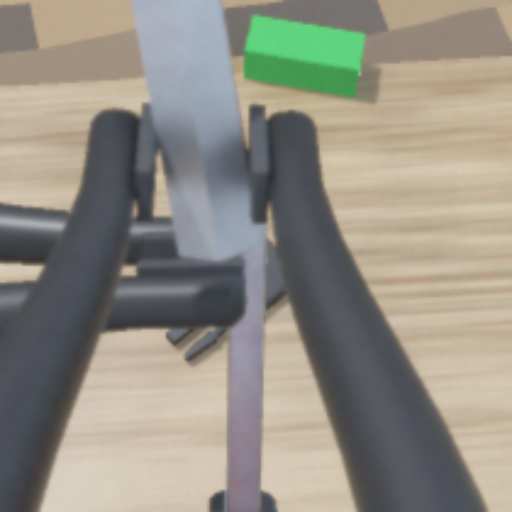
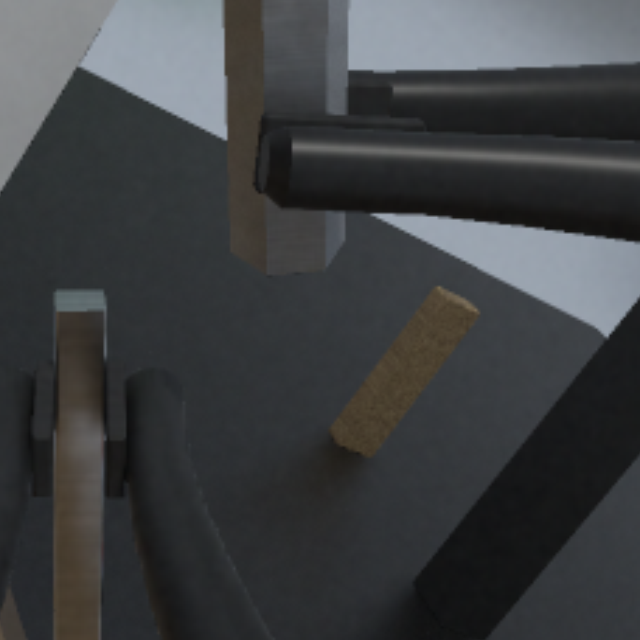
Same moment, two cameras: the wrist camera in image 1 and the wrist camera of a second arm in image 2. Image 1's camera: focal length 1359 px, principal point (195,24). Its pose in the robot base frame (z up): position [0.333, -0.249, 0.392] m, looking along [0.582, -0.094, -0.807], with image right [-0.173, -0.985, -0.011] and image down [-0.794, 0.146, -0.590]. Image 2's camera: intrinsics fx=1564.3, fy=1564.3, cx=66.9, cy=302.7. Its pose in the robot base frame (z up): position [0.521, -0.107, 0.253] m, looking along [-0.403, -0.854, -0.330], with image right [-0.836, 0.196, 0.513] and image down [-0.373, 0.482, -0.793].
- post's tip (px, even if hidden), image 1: (247,205)
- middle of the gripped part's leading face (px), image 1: (220,241)
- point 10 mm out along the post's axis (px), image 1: (248,153)
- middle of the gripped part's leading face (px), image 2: (287,248)
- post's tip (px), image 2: (80,300)
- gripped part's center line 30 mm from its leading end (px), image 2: (286,18)
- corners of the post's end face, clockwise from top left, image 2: (54,291), (103,290), (107,310), (55,311)
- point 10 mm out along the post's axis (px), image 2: (80,226)
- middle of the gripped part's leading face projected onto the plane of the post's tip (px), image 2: (283,314)
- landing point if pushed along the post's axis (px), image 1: (219,290)
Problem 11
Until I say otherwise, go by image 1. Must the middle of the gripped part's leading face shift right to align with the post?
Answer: yes
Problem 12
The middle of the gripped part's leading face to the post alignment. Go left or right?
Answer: right
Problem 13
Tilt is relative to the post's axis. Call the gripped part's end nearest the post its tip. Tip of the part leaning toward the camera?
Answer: Yes
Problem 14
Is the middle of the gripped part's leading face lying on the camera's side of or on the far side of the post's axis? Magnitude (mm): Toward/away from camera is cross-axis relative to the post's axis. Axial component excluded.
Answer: camera's side, 25.0 mm
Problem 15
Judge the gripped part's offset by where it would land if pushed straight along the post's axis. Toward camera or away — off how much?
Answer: 25.0 mm toward the camera.
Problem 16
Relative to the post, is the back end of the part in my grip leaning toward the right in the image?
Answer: No
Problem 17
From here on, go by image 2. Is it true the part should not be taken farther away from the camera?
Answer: No
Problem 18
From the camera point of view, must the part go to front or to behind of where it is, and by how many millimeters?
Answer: To behind, 1.8 mm
